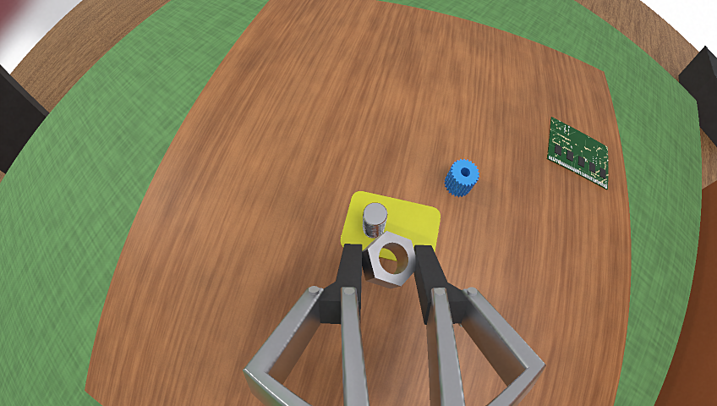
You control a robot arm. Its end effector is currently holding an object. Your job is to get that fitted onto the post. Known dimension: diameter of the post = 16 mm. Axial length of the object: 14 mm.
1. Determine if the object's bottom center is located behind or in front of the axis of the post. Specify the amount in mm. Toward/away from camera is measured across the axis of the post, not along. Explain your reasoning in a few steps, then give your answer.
Bottom at (383, 262), post at (375, 213)
Gap along the axis ≈ 16.1 mm
Pushed straight on, it lands at (381, 267)
Its miss has a component of 52.1 px toward the viewer
Scale that way ≈ 1.58 px/mm
Offset = 52.1 / 1.58 = 33.0 mm
So: 33.0 mm in front

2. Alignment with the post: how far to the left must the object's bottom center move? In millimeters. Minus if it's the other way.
+10.7
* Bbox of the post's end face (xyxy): [363, 202, 386, 224]
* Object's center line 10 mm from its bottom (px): (391, 259)
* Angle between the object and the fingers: 49°
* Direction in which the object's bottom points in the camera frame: [-0.32, 0.34, 0.88]
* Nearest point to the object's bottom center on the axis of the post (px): (376, 204)
